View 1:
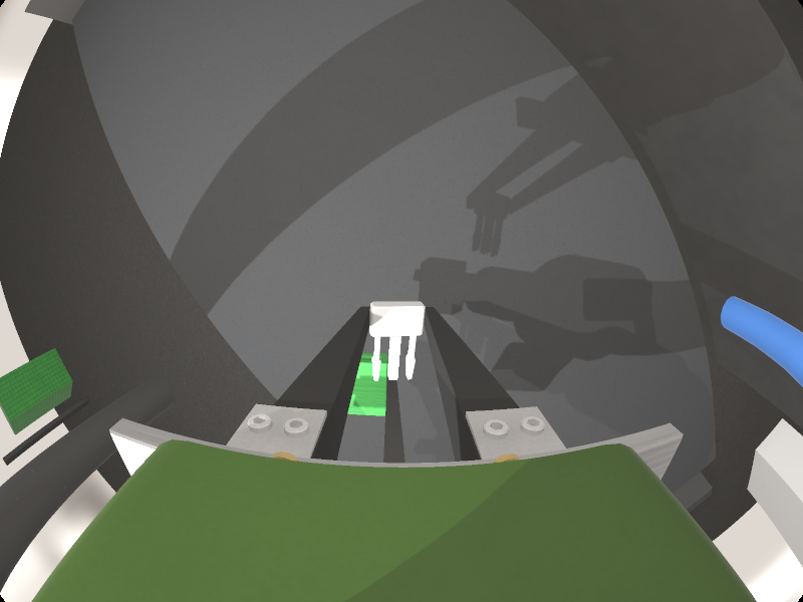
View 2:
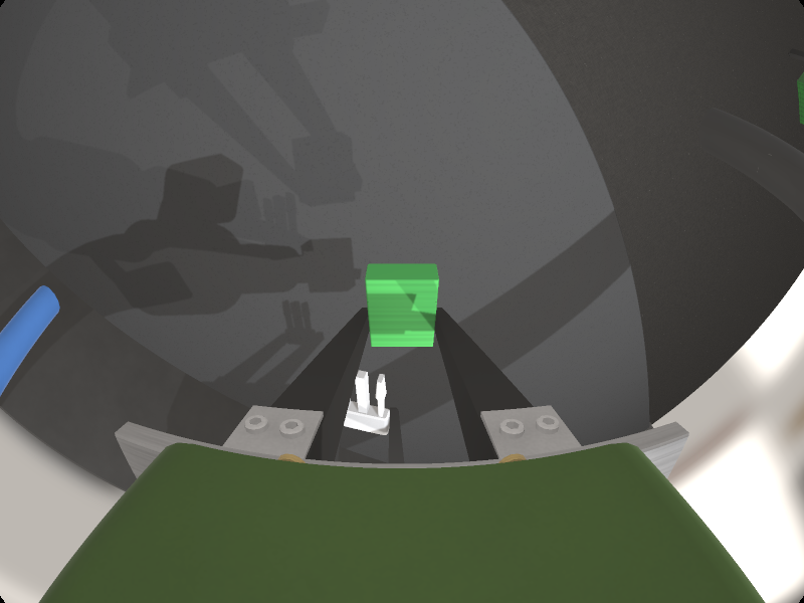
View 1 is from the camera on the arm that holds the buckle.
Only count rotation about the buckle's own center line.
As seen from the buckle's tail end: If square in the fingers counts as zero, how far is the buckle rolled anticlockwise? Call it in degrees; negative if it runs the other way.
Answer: 12
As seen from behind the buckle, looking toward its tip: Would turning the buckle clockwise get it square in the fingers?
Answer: yes
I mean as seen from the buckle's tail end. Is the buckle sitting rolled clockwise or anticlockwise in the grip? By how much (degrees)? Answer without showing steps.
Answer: anticlockwise, 12°
